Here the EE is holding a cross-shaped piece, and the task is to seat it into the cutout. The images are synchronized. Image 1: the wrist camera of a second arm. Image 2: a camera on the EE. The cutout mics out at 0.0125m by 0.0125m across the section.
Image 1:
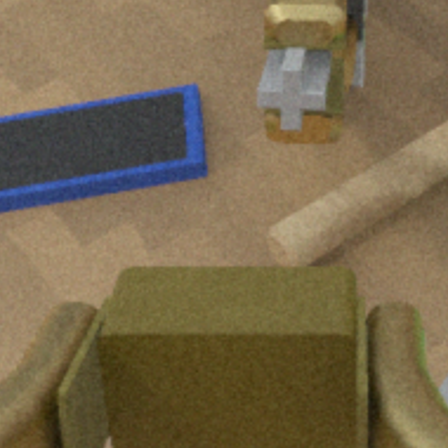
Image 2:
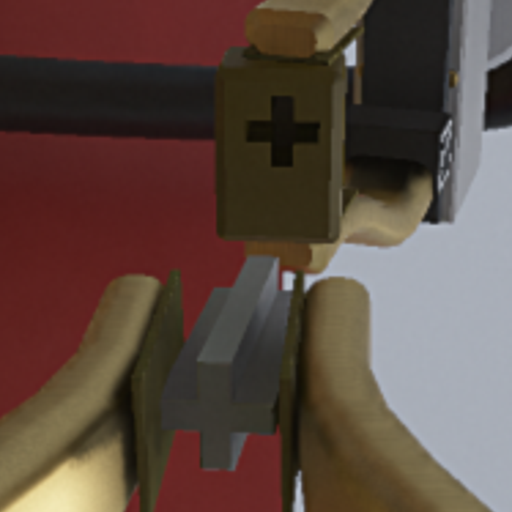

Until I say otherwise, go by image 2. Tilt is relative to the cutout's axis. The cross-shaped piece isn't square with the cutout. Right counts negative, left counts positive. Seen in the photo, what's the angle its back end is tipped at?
5°

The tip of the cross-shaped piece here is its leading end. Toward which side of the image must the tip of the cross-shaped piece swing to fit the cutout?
Left

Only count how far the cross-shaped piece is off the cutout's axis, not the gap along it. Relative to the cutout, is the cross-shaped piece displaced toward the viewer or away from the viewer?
Away from the viewer

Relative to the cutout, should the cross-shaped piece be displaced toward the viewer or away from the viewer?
Toward the viewer

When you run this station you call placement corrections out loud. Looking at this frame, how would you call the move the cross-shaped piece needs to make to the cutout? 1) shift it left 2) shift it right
1
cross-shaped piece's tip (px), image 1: [290, 100]
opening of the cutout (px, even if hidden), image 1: [280, 320]
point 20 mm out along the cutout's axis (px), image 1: [287, 239]
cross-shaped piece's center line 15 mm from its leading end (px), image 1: [297, 72]
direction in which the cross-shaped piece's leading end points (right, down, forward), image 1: [-0.03, 0.44, -0.90]
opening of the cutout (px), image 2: [282, 132]
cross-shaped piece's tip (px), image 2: [264, 301]
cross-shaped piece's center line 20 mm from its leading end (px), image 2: [233, 373]
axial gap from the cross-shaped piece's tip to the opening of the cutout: 63.2 mm
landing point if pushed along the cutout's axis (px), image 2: [294, 140]
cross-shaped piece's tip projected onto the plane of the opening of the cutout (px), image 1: [268, 308]

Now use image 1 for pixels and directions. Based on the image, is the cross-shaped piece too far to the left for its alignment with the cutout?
Yes

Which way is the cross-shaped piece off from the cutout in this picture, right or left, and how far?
Left, 1.7 mm
